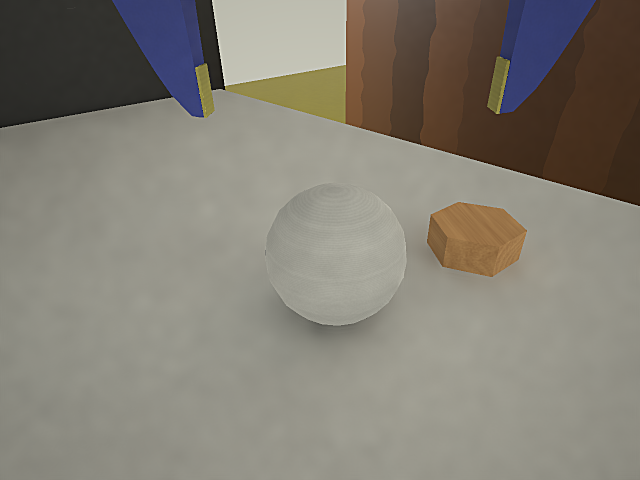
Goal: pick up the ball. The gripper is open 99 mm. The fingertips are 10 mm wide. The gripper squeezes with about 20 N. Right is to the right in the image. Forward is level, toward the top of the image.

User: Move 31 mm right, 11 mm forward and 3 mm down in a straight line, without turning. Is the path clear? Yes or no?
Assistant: Yes
